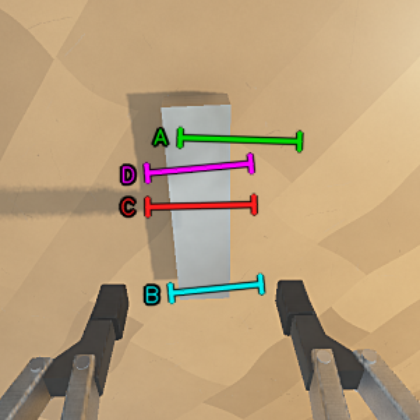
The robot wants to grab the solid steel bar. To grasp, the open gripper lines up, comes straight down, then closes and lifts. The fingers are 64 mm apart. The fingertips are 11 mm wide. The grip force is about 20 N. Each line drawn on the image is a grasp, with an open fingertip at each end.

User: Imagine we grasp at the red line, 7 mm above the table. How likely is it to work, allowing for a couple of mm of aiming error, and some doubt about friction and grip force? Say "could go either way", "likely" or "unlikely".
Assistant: likely
